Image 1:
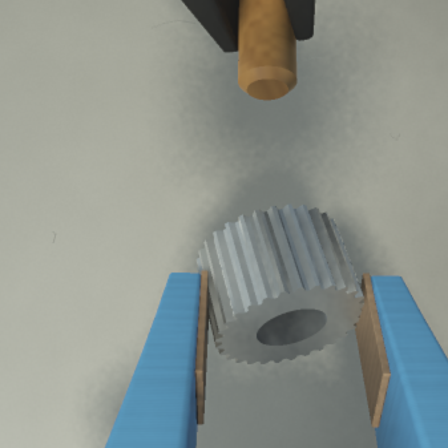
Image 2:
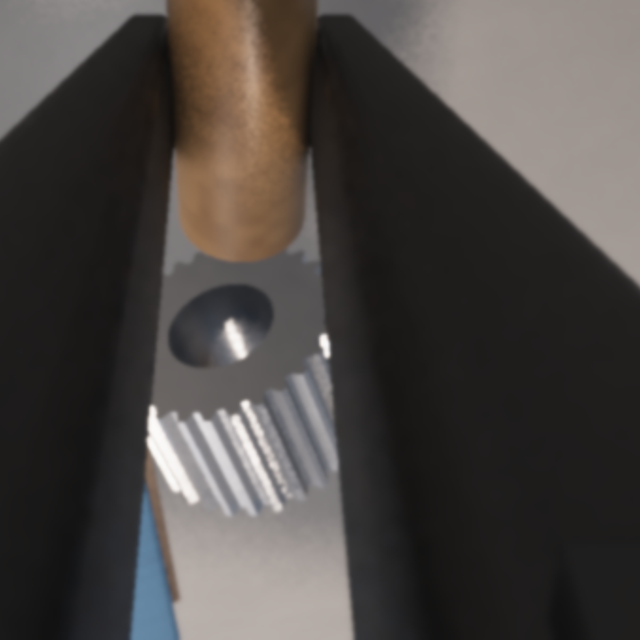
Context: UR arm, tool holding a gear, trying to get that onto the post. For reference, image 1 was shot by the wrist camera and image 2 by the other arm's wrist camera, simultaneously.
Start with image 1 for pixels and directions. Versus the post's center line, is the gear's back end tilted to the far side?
no

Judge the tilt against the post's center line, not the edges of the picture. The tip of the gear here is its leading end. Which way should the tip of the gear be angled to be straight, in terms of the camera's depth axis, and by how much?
Toward the camera, 15°

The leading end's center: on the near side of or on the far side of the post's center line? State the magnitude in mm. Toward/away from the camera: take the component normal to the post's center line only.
far side, 9.4 mm

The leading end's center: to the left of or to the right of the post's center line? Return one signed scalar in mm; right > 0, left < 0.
-0.2
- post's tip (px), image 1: (267, 89)
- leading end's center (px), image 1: (267, 249)
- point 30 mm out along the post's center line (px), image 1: (268, 234)
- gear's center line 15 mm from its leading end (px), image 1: (288, 318)
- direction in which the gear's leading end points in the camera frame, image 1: [-0.22, -0.77, 0.60]
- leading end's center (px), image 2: (220, 324)
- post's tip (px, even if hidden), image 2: (242, 223)
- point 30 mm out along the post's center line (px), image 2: (242, 393)
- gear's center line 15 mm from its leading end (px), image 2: (258, 407)
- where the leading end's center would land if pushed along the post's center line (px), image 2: (216, 151)
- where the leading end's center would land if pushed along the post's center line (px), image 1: (266, 113)

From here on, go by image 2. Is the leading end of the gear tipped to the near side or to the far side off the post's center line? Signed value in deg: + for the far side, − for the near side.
11

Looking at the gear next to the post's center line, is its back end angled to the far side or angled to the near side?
near side
